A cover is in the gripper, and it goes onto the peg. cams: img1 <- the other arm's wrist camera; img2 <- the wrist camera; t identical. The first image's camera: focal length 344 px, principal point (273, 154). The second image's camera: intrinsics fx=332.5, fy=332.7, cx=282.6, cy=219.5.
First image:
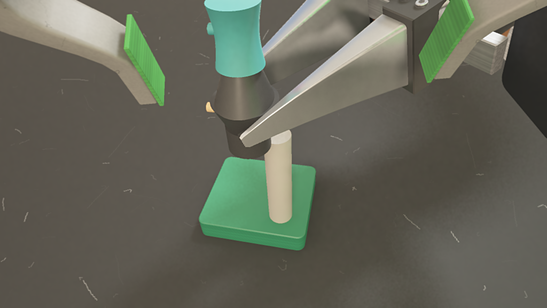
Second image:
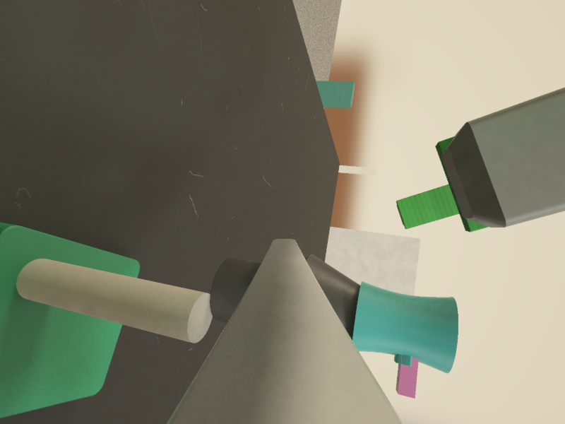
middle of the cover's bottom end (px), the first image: (250, 144)
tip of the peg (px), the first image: (277, 134)
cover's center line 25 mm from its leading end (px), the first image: (245, 102)
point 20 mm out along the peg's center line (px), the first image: (275, 101)
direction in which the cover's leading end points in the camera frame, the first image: [0.04, 0.73, 0.68]
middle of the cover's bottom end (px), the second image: (225, 288)
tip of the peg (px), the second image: (201, 317)
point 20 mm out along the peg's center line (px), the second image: (264, 332)
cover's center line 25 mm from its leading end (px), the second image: (296, 303)
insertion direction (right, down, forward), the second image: [-0.95, -0.13, 0.28]
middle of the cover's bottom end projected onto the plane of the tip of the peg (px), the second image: (225, 288)
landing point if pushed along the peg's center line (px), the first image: (250, 145)
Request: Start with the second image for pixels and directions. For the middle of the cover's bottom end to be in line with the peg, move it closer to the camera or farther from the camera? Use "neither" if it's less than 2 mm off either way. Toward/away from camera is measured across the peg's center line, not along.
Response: closer
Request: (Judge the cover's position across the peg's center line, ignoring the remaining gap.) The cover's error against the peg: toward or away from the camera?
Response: Away
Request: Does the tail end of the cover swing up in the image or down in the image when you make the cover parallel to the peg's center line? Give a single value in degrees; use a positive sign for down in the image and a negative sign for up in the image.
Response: 0
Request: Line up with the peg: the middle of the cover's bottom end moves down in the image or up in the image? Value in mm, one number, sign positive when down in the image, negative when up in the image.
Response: 10.3
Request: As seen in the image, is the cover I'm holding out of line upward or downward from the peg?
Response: upward
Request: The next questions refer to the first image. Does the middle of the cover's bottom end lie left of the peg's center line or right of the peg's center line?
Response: left
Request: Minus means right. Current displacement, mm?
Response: 13.9 mm
